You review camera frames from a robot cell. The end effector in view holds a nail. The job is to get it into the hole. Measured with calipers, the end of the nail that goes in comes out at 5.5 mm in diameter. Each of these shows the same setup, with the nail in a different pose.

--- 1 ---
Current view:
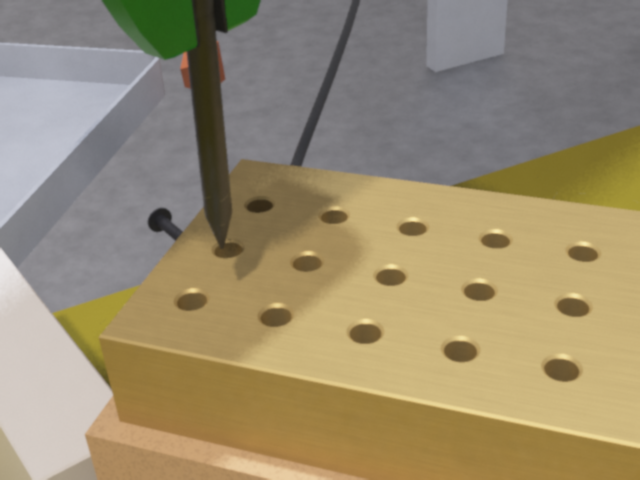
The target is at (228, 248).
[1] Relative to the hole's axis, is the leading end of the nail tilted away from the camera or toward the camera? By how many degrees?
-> toward, 2°
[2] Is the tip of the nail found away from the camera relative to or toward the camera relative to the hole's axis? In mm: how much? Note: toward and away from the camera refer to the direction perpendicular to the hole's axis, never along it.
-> toward, 19.6 mm
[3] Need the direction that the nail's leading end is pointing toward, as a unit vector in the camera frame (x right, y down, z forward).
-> [0.03, 0.84, 0.54]
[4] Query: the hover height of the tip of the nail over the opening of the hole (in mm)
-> 14.0 mm

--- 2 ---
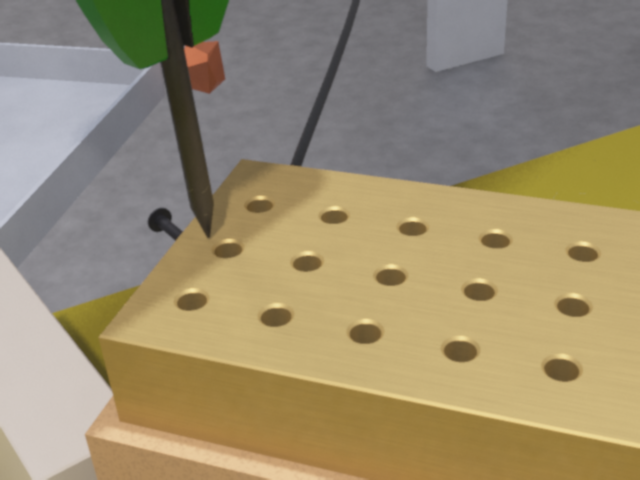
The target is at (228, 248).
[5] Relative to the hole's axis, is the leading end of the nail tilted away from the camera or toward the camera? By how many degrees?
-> toward, 8°
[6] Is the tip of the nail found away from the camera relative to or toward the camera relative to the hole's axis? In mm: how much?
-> away, 4.6 mm
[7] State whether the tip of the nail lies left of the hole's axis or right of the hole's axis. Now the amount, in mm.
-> left, 4.0 mm
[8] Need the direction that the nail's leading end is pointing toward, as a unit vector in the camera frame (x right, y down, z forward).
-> [0.12, 0.88, 0.46]
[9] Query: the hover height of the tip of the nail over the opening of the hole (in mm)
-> 0.6 mm

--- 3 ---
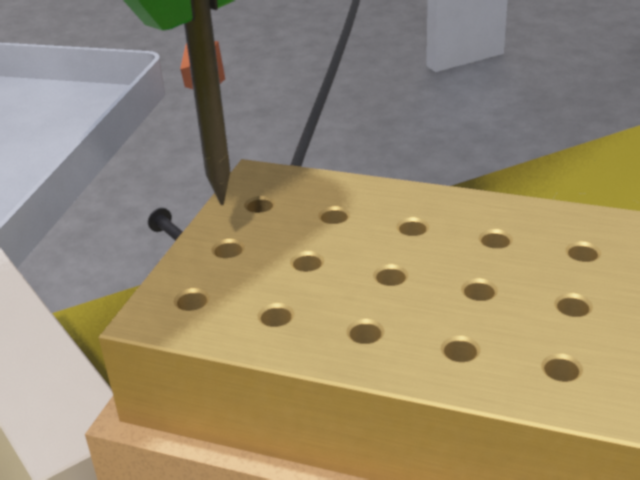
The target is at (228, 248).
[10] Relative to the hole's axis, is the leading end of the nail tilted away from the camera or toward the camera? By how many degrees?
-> 0°
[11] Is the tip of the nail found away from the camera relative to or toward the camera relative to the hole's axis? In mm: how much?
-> 0.0 mm
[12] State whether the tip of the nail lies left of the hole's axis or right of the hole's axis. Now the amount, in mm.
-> 0.0 mm
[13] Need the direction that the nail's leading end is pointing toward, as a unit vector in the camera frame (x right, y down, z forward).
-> [0.05, 0.82, 0.57]
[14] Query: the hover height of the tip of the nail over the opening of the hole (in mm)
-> 11.8 mm

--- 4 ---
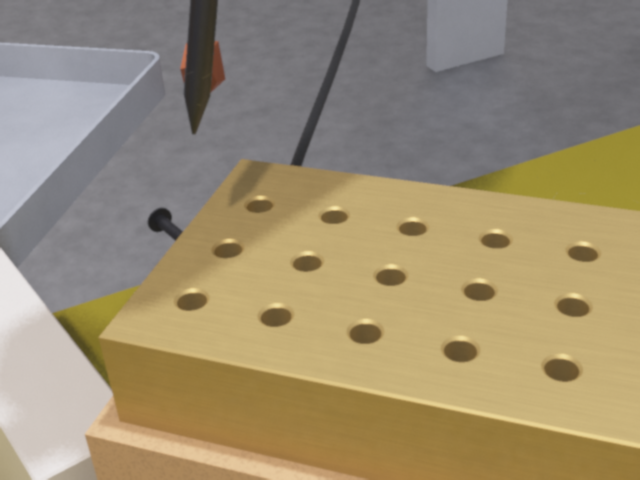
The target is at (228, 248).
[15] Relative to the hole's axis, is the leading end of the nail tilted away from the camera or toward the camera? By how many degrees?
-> toward, 13°
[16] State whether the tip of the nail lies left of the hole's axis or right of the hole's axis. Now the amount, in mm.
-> left, 3.9 mm
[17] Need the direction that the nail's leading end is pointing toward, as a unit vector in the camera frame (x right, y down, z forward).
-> [-0.12, 0.93, 0.34]
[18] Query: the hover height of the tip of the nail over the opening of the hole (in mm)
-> 29.5 mm

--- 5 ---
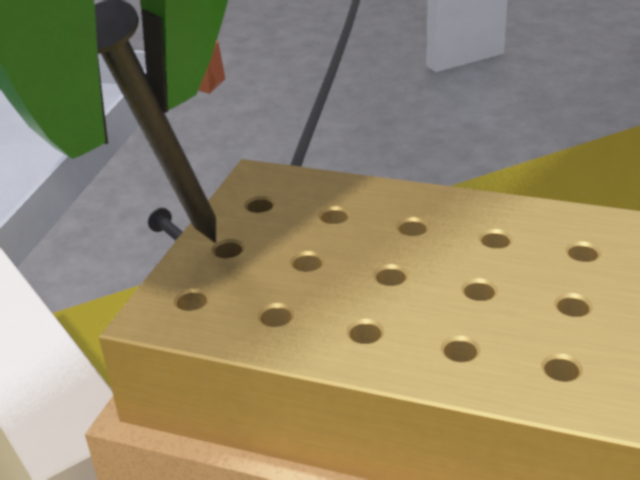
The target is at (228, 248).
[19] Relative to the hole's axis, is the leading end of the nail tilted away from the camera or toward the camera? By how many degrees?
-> away, 19°
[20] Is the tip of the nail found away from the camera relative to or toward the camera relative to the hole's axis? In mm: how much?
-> away, 2.5 mm
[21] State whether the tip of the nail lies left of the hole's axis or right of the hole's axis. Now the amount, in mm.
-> left, 2.7 mm
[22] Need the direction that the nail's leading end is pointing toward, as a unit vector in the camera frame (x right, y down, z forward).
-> [0.19, 0.56, 0.81]
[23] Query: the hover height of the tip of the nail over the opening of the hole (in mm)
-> 0.7 mm

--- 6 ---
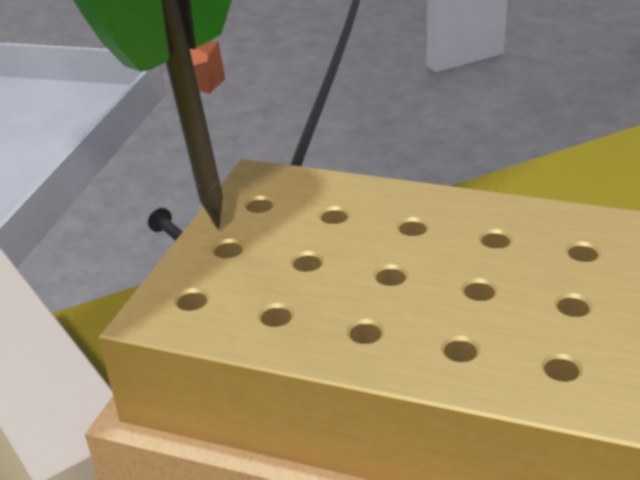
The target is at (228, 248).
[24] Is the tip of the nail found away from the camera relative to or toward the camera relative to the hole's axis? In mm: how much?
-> away, 6.8 mm
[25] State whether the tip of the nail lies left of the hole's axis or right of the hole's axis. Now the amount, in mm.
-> left, 1.6 mm
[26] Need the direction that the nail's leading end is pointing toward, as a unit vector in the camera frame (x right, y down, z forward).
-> [0.13, 0.81, 0.57]
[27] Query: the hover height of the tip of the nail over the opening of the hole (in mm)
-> 1.5 mm

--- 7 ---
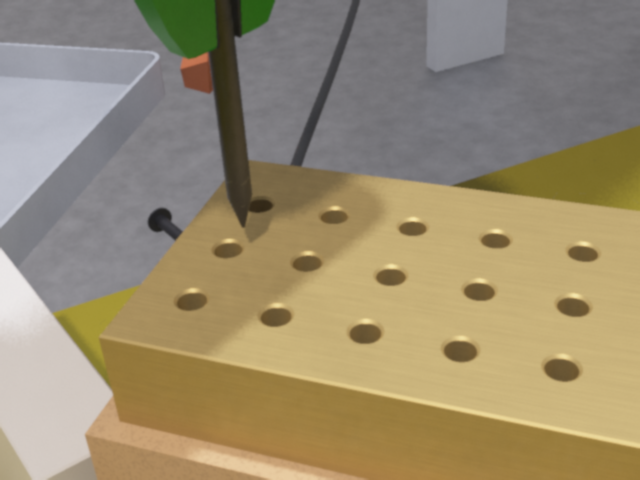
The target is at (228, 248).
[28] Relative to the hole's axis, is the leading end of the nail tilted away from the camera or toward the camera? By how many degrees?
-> 0°
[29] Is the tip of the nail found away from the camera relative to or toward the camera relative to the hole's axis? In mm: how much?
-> toward, 2.3 mm
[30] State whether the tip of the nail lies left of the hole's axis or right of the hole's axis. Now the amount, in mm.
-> right, 4.0 mm
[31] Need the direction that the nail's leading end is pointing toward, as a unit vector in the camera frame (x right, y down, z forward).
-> [0.05, 0.82, 0.57]
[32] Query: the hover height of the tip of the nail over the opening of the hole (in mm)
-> 6.9 mm

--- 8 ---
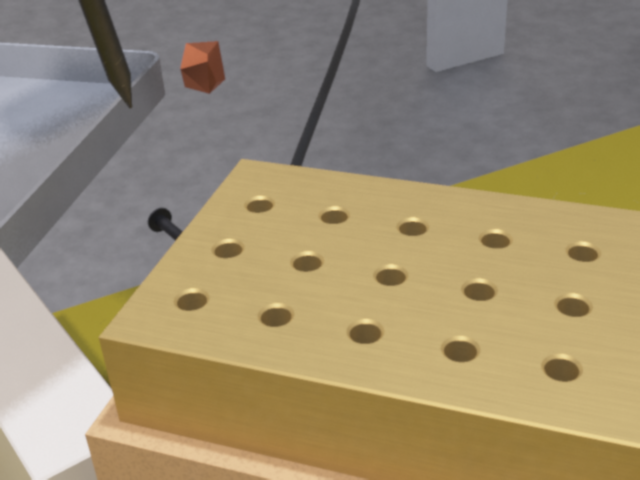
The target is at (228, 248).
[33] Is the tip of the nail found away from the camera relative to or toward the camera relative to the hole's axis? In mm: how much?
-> away, 28.8 mm
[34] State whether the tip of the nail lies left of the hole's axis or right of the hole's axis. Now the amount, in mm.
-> left, 16.7 mm
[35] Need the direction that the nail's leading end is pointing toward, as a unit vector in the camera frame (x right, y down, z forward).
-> [0.20, 0.79, 0.58]
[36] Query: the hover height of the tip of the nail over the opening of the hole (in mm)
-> 23.9 mm
